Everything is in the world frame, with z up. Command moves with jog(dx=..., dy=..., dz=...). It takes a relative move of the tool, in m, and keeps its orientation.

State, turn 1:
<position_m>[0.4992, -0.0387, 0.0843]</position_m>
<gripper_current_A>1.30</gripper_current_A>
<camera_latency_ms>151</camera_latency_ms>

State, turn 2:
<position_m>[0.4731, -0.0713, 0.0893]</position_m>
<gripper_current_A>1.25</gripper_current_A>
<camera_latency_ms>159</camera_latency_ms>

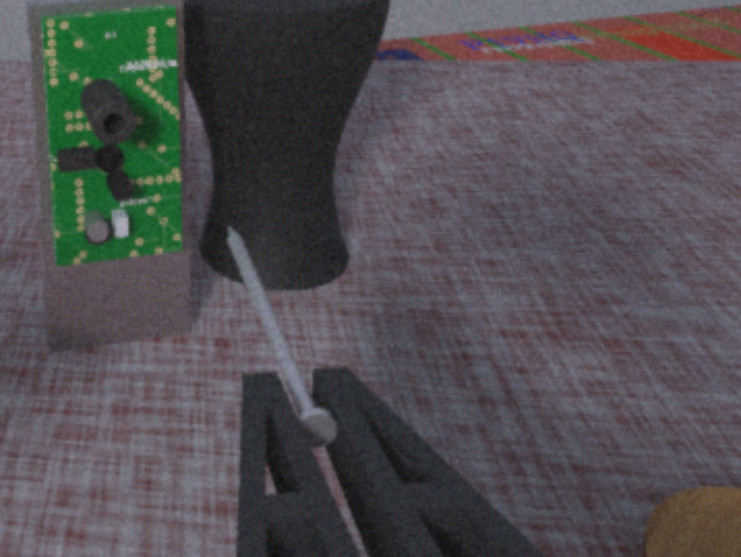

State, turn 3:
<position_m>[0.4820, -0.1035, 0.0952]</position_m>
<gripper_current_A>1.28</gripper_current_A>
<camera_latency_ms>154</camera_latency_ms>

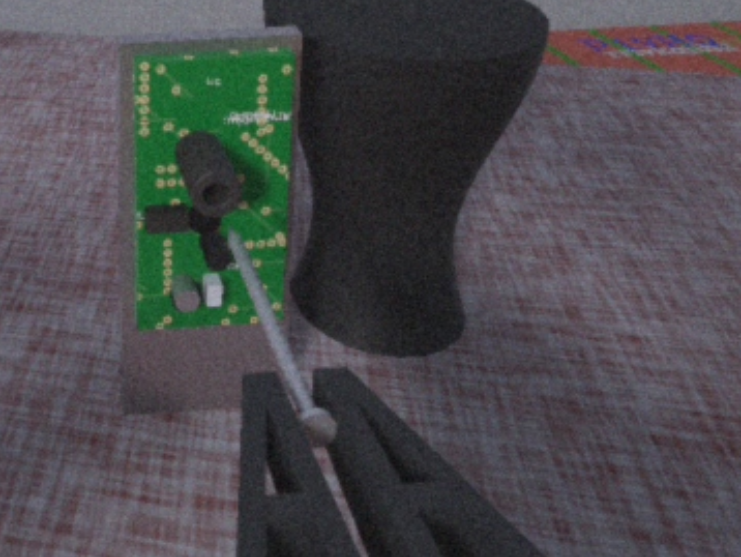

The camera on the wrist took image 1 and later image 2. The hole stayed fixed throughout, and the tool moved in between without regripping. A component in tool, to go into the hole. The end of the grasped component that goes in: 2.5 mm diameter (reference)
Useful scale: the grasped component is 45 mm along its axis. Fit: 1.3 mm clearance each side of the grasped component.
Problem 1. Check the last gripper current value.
1.28 A
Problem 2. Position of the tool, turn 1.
[0.4992, -0.0387, 0.0843]
